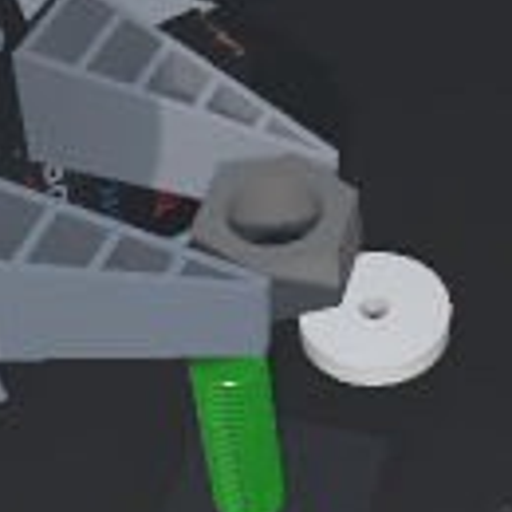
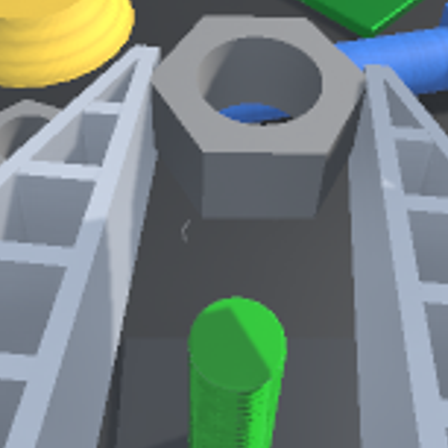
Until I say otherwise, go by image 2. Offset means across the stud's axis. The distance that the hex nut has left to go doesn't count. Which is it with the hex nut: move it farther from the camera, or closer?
Move it closer to the camera, 14.0 mm.
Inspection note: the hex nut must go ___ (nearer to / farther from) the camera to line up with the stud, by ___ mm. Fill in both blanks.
Nearer to, 14.0 mm
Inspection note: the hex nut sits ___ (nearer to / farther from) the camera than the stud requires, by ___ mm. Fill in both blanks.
Farther from, 14.0 mm
